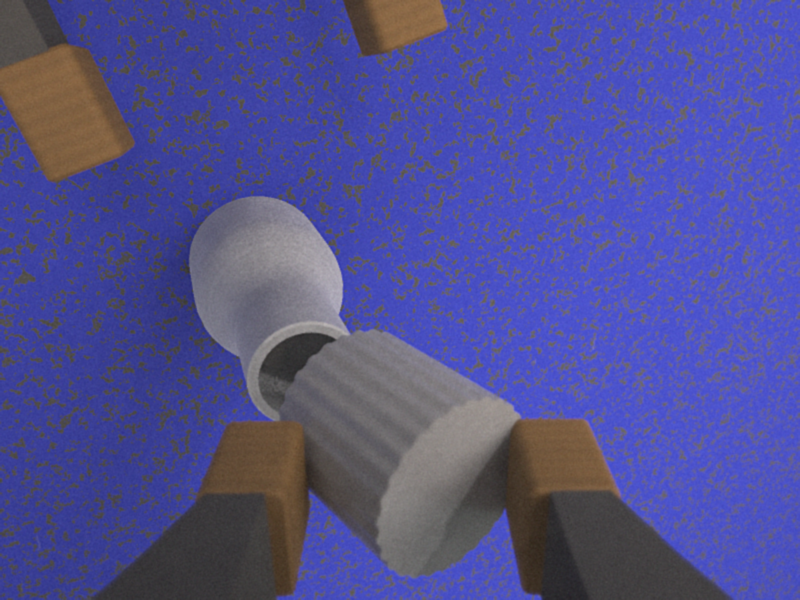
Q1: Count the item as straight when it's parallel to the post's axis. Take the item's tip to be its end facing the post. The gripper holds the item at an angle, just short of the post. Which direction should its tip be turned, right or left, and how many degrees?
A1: Right, 18 degrees

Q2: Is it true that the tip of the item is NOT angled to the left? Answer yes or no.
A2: no

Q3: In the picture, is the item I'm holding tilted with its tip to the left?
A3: Yes

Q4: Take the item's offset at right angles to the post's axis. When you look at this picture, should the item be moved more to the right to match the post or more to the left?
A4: left

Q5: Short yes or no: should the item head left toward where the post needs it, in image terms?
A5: Yes

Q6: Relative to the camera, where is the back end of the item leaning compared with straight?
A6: Away from the camera

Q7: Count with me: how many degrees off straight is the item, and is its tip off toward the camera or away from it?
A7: 7 degrees, toward the camera.

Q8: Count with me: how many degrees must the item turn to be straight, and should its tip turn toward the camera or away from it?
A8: 7 degrees, away from the camera.
